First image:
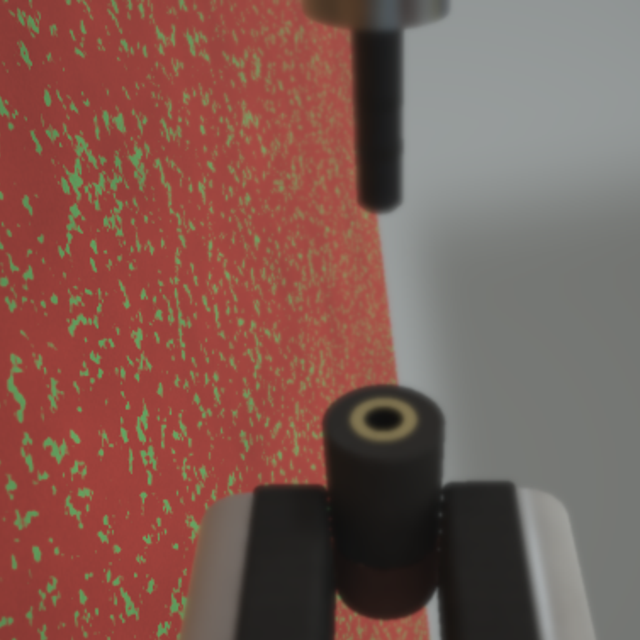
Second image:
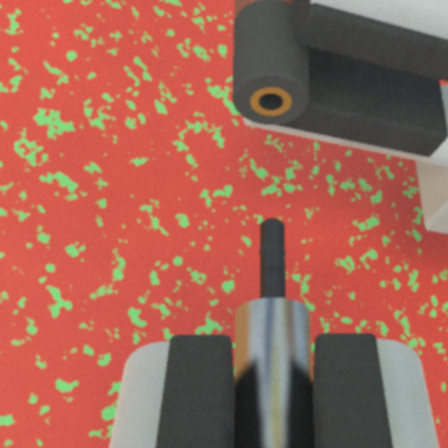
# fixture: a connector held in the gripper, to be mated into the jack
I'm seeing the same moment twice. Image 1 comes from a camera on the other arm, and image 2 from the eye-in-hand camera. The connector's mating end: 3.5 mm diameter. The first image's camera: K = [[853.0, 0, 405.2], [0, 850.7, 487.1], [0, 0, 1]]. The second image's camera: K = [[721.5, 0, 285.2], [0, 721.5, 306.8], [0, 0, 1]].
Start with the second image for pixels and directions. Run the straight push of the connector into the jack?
Yes. It's lined up and straight, so push it straight in.
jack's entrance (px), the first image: x=383, y=419
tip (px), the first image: x=380, y=206
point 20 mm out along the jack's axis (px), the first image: x=380, y=224
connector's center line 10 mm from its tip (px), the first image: x=377, y=70
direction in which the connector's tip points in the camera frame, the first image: [0.00, 0.72, 0.70]
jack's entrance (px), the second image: x=270, y=101
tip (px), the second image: x=272, y=222
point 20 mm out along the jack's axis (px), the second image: x=272, y=213
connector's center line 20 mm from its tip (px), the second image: x=273, y=356
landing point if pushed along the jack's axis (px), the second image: x=270, y=101
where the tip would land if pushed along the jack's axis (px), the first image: x=383, y=419
